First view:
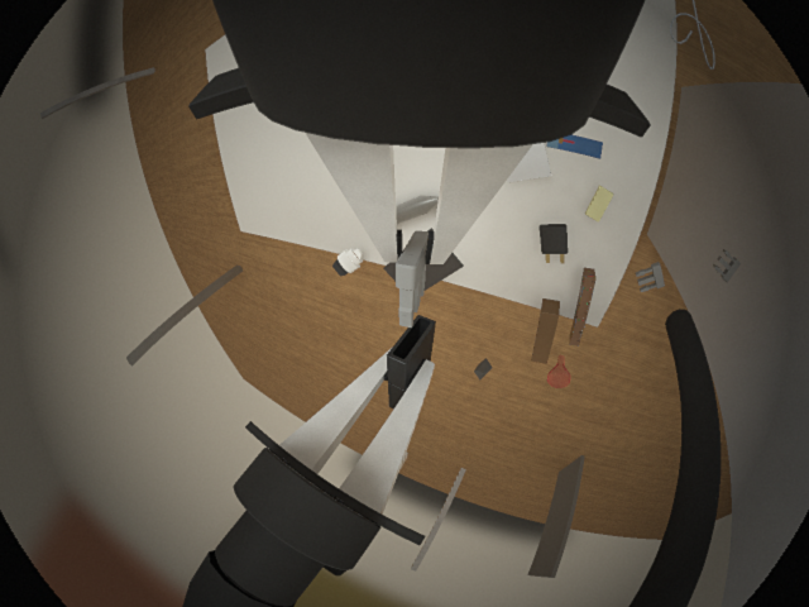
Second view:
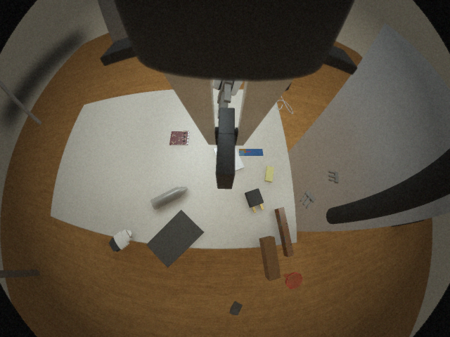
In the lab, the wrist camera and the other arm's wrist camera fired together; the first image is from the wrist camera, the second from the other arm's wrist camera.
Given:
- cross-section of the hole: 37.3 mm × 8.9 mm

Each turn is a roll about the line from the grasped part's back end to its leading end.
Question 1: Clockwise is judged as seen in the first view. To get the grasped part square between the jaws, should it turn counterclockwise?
Yes
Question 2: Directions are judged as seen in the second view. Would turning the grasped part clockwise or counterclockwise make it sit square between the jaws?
Clockwise
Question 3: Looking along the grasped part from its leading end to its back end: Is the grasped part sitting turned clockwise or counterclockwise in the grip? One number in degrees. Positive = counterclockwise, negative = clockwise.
+13
